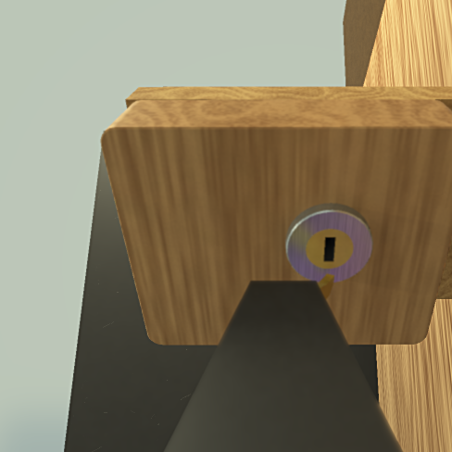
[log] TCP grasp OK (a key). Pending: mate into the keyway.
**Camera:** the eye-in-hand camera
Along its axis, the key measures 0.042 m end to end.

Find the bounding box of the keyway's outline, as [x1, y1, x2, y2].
[323, 236, 335, 261]
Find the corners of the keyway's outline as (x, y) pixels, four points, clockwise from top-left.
(325, 236), (335, 236), (333, 261), (323, 261)
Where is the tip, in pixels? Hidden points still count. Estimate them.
(330, 277)
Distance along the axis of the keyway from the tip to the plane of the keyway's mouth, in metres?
0.0028 m
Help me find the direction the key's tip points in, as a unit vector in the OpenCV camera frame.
[0.43, -0.40, 0.80]
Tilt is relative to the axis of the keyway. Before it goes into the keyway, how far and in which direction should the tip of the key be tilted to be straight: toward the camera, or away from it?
13° toward the camera
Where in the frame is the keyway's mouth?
(329, 249)
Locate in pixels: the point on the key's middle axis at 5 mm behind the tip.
(324, 285)
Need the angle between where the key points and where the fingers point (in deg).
27
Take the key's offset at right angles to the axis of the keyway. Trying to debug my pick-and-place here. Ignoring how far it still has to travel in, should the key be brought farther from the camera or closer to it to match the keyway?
Closer
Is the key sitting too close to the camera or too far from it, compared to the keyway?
Too far
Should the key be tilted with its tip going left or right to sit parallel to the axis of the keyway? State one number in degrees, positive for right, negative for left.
-24
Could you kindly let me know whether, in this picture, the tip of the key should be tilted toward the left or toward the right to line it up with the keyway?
The tip should be tilted toward the left.
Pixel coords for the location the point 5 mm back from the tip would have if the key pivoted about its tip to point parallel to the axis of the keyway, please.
(331, 288)
